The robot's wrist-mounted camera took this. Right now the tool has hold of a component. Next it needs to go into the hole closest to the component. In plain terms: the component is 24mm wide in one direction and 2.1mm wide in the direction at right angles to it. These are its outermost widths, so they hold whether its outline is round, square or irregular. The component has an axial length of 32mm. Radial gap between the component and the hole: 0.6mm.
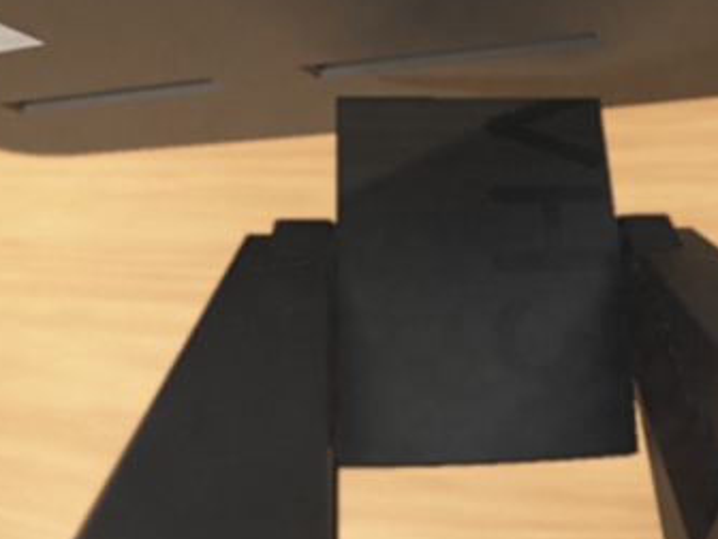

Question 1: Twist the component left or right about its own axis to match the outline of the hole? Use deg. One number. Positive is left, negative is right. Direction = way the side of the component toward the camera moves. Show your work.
Across its leading end, its midline runs from [335, 101] to [597, 101]
Matched to the hole, that would run from [345, 124] to [599, 75]
So it's rolled about 23° right
=> 23

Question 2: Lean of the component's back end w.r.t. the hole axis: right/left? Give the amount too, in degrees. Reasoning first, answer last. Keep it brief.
Leading end at [469, 101]
30 mm back along its center line: [489, 440]
If it were straight, that would be at [475, 440]
The difference has a component of 12.1 px right
At about 12.13 px/mm, that's 12.1 / 12.13 = 1.0 mm
Its back end leans asin(1.0 / 30) = 2° that way, so its leading end points left
=> right, 2°

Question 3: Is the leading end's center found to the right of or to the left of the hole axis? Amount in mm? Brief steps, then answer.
Leading end at [469, 101], hole at [450, 56]
Gap along the axis ≈ 2.7 mm
Pushed straight in, it lands at [467, 72]
Its miss has a component of 16.9 px right
Scale that way ≈ 11.35 px/mm
Offset = 16.9 / 11.35 = 1.5 mm
=> right, 1.5 mm

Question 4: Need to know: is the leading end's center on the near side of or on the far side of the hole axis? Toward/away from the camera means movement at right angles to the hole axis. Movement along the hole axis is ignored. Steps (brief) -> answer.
Leading end at [469, 101], hole at [450, 56]
Gap along the axis ≈ 2.7 mm
Pushed straight in, it lands at [467, 72]
Its miss has a component of 16.6 px to the far side
Scale that way ≈ 3.13 px/mm
Offset = 16.6 / 3.13 = 5.3 mm
=> far side

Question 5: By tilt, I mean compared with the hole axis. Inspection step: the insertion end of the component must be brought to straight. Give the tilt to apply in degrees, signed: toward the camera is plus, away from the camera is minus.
13°

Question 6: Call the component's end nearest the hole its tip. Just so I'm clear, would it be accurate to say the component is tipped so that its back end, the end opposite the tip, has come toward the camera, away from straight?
Yes
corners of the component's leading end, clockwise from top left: [335, 95], [600, 95], [594, 106], [335, 106]
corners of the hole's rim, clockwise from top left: [307, 67], [593, 34], [599, 45], [322, 76]
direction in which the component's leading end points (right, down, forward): [0.00, -0.88, 0.47]
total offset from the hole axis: 5.5 mm
